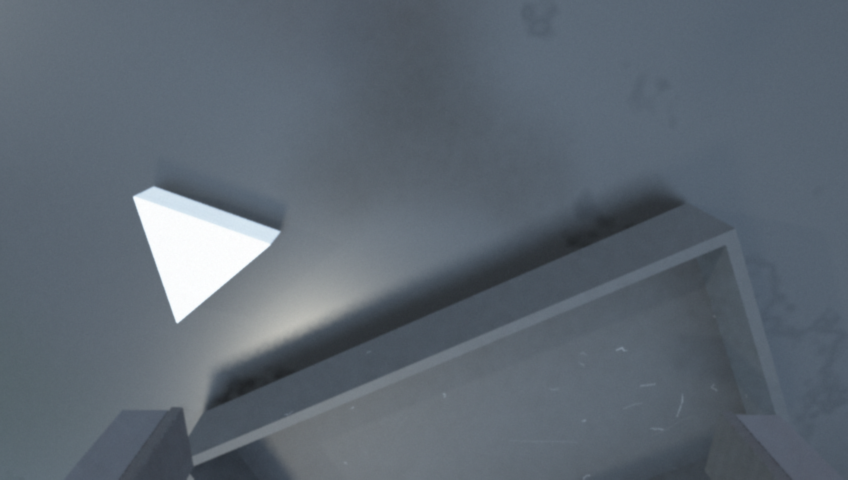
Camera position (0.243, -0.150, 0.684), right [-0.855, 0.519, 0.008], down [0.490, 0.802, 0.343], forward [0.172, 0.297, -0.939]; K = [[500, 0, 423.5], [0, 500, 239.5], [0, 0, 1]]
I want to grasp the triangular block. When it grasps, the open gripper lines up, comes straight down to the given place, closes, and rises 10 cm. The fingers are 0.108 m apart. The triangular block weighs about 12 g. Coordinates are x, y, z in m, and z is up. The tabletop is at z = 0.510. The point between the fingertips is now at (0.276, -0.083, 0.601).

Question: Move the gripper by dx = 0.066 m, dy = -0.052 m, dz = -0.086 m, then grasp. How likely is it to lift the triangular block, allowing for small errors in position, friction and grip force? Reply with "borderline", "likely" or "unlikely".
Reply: likely

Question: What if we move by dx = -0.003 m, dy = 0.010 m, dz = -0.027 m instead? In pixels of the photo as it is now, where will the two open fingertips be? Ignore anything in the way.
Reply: (269, 383) and (678, 387)
